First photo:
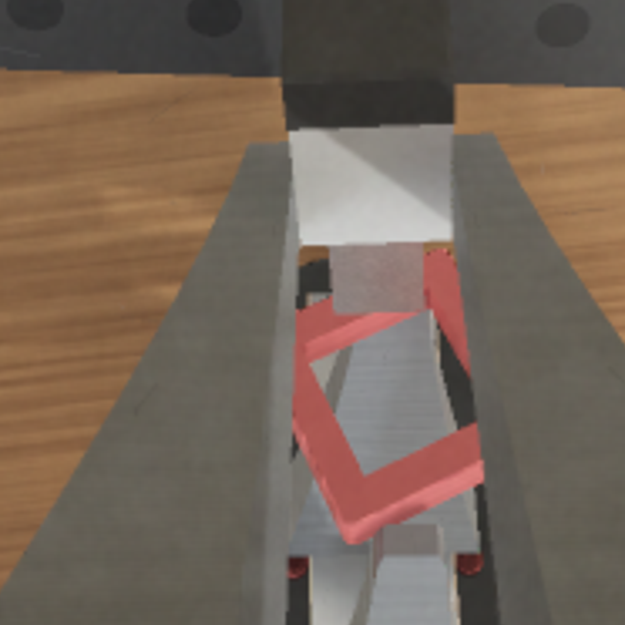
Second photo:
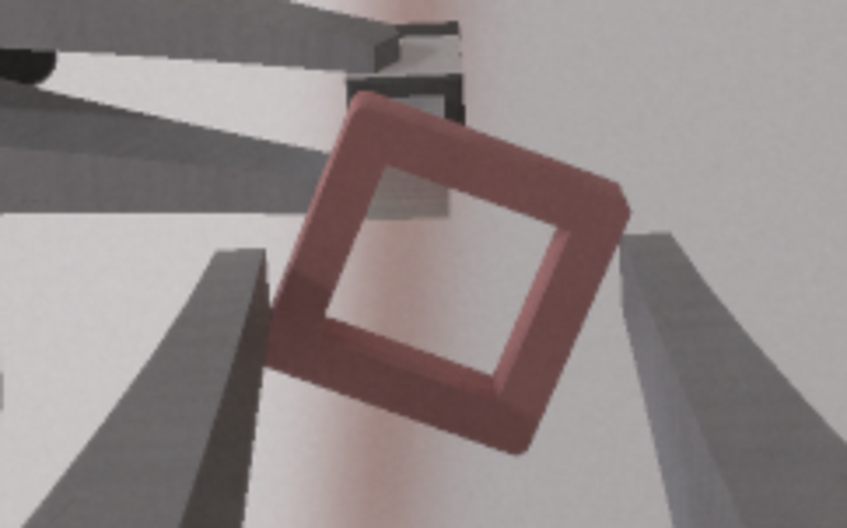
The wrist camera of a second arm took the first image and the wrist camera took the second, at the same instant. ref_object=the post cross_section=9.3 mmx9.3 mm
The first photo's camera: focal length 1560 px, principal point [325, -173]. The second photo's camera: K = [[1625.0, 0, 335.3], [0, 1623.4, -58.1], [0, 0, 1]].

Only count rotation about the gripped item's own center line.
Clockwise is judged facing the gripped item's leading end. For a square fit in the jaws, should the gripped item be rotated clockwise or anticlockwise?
Clockwise

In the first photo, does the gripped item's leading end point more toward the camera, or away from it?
Toward
